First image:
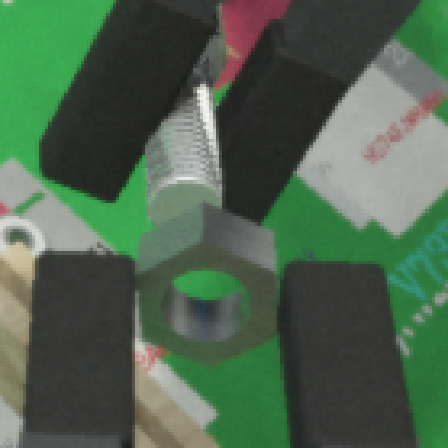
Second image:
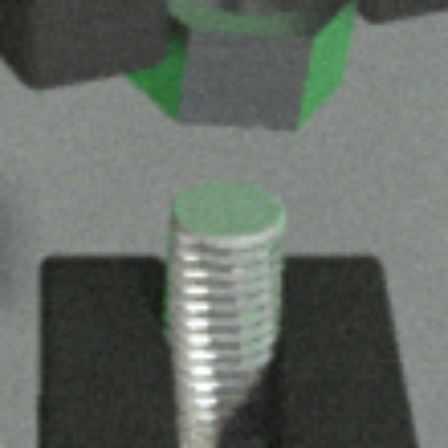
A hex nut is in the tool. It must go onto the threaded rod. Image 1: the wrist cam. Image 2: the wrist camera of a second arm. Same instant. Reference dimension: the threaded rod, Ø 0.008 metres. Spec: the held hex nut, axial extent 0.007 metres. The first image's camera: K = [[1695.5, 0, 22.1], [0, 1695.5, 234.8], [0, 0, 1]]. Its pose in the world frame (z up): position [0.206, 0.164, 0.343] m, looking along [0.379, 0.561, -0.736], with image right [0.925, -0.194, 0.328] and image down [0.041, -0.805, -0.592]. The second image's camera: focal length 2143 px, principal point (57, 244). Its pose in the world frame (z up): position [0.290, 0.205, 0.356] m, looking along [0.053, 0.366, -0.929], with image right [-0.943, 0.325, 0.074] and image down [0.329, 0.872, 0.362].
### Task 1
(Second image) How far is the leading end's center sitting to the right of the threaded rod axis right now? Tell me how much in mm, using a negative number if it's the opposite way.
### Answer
-0.5

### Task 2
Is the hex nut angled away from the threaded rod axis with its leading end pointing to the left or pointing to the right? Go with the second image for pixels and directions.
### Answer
left

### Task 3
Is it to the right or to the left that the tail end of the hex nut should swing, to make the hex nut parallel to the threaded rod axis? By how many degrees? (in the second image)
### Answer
5.7 degrees left

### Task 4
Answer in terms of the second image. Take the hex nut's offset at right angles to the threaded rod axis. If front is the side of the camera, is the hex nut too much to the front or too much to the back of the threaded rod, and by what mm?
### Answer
Too much to the front, 2.5 mm.

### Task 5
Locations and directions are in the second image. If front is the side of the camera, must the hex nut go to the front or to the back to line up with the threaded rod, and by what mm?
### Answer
To the back, 2.5 mm.
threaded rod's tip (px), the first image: (185, 209)
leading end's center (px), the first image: (208, 264)
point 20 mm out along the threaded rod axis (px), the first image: (194, 339)
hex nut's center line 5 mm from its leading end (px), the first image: (207, 294)
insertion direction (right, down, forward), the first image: [0.03, -0.62, 0.79]
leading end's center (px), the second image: (226, 78)
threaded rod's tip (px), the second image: (227, 208)
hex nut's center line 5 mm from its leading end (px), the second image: (238, 8)
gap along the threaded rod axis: 11.3 mm
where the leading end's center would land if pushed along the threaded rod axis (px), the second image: (219, 228)
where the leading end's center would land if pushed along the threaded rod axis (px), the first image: (202, 194)

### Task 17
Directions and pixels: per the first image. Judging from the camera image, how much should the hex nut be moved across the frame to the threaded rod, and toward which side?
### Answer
1.9 mm toward the left

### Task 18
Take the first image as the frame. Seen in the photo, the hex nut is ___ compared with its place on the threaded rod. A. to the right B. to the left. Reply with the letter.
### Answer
A

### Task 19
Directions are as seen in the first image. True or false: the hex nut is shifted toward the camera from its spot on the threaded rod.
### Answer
True

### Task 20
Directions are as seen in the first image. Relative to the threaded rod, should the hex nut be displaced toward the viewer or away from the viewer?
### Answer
Away from the viewer
